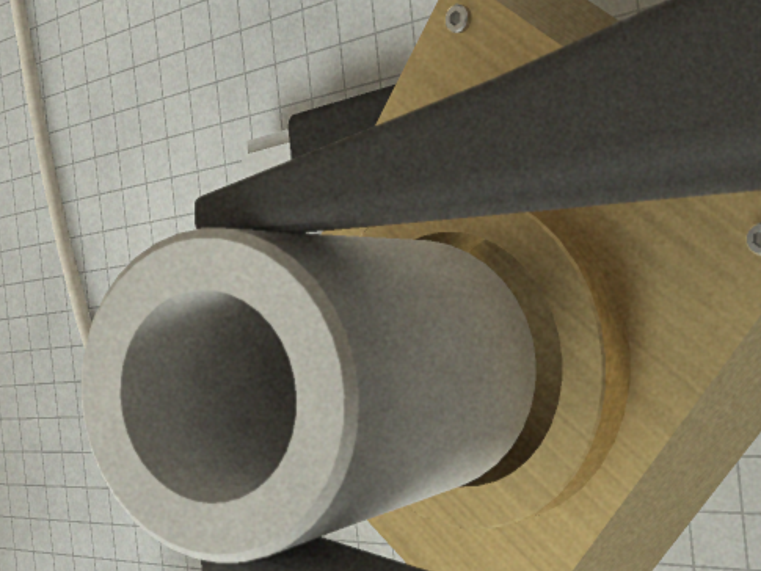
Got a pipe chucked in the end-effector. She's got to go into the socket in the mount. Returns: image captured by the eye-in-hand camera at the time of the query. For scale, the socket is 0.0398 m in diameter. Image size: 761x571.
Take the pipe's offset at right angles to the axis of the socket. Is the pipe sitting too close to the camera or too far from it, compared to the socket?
Too far
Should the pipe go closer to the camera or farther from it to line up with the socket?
Closer
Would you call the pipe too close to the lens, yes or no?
No
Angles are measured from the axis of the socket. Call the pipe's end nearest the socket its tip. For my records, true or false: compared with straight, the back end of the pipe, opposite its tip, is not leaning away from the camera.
True
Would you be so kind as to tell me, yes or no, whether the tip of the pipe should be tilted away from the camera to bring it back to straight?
No
